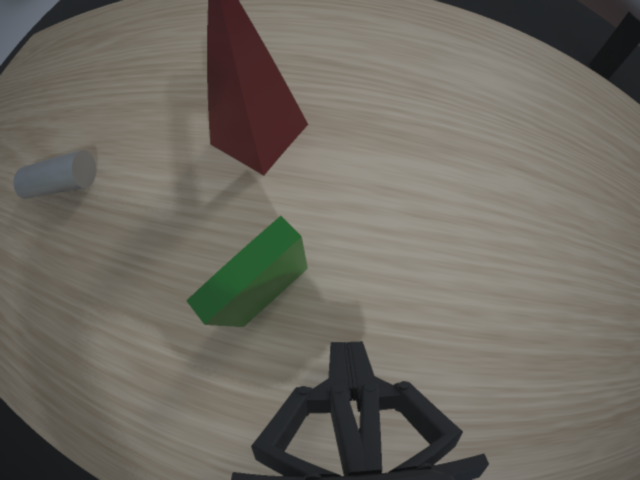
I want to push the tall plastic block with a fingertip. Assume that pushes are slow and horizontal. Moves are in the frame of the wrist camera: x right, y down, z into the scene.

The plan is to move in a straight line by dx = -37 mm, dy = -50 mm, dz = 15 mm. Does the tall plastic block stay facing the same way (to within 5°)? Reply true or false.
false
